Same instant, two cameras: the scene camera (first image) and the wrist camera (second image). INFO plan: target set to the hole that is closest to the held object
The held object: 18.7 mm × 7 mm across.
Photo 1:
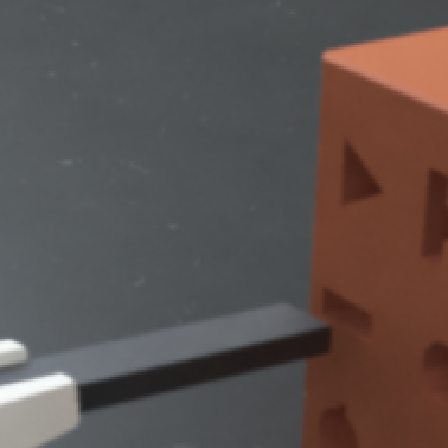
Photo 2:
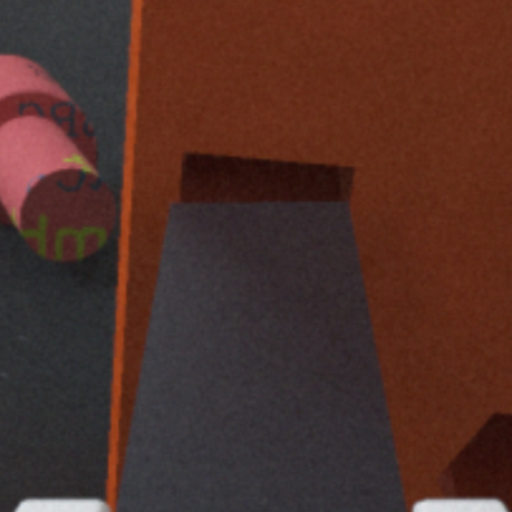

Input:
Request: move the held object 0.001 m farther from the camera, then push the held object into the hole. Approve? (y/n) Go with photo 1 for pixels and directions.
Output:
No. That move goes the wrong way. Swing the held object's rear end 2° down in the image, pivoting on its tip. Roll it 5° clockwise, as seen from its rear end. Move the held object 0.001 m closer to the camera. Then push it straight in.
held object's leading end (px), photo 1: (310, 326)
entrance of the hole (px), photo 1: (346, 314)
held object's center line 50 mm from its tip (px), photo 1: (132, 368)
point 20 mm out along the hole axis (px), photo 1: (279, 333)
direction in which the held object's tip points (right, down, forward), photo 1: [0.88, -0.21, 0.44]
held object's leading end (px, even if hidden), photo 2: (259, 231)
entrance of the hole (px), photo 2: (265, 191)
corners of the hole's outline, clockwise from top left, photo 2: (182, 151), (354, 167), (346, 230), (178, 216)
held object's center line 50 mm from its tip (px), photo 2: (260, 434)
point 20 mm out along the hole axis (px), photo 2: (266, 256)
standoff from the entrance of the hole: 0.010 m
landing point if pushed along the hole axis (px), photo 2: (259, 199)
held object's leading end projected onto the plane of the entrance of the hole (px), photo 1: (345, 317)
